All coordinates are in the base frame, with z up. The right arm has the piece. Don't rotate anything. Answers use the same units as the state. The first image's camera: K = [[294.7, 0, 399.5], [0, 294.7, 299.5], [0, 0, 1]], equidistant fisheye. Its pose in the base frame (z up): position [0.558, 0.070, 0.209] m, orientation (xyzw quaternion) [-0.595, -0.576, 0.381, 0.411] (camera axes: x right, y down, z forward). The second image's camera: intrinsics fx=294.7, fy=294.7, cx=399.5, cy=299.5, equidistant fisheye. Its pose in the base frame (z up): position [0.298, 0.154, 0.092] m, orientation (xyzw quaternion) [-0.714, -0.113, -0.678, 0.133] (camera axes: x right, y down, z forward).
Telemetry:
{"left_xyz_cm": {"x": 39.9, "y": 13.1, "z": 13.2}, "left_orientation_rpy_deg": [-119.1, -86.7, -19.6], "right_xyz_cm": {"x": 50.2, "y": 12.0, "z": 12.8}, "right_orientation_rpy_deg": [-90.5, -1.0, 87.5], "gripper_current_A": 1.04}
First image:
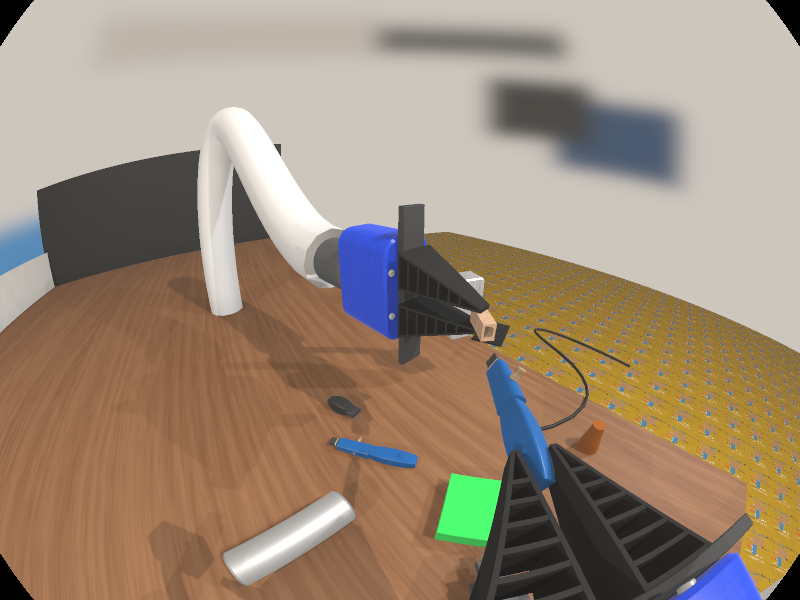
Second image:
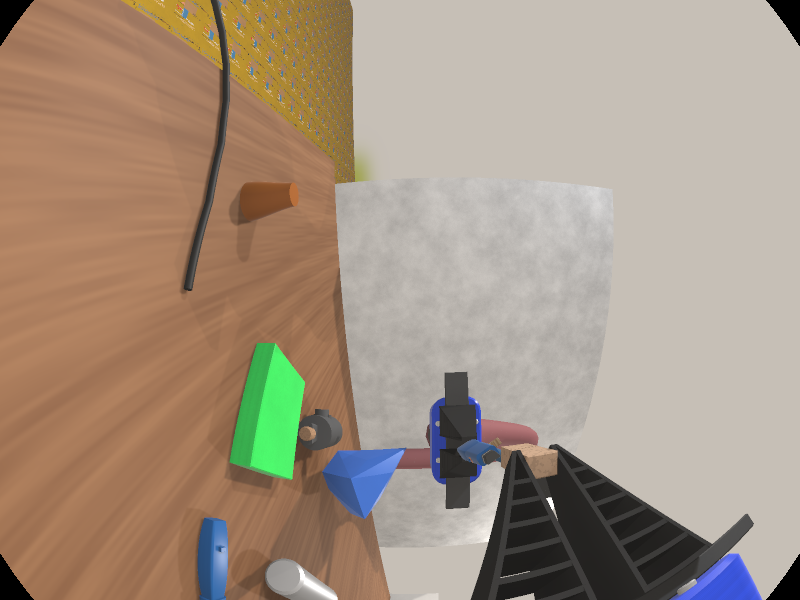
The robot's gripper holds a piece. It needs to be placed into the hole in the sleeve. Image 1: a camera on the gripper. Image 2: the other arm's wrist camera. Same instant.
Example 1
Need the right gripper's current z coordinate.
12.8 cm
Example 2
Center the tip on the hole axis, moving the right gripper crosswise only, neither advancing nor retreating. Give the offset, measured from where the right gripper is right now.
{"x": 0.0, "y": 0.4, "z": 0.3}
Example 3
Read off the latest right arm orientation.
[-90.5, -1.0, 87.5]
